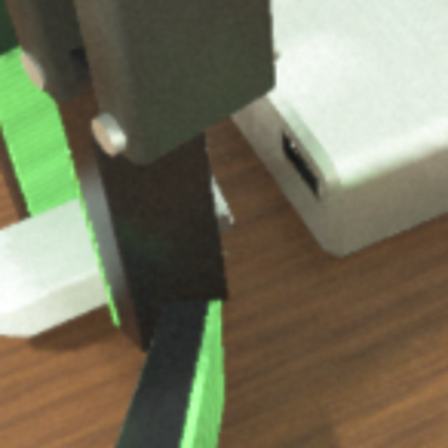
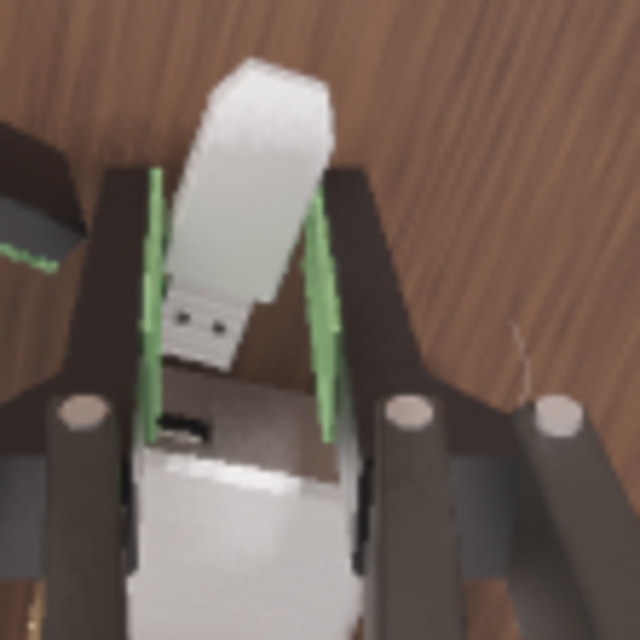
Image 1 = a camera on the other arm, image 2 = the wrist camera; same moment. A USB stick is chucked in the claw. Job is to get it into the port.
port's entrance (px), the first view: [300, 164]
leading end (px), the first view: [220, 194]
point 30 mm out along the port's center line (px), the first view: [127, 233]
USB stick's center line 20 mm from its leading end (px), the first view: [103, 245]
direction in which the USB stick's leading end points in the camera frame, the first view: [0.91, -0.41, 0.07]
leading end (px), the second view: [186, 351]
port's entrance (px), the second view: [169, 425]
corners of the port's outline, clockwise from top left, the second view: [128, 406], [211, 422], [209, 444], [125, 428]
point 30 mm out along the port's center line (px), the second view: [211, 256]
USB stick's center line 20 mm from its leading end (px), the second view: [233, 224]
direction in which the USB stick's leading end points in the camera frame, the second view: [-0.32, 0.89, 0.33]
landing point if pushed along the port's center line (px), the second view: [167, 428]
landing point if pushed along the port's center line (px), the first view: [300, 162]
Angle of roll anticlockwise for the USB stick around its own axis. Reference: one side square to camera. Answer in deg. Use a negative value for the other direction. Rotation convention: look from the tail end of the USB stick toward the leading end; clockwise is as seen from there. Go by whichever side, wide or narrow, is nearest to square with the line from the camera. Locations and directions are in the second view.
11.1
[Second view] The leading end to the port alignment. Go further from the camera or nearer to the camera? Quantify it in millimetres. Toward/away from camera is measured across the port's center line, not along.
0.7 mm further
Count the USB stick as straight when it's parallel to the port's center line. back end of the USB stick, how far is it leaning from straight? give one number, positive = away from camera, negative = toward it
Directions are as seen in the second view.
+11.0°
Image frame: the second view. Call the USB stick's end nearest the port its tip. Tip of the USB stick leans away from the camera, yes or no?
No
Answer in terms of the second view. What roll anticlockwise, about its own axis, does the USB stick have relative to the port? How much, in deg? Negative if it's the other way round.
2.4
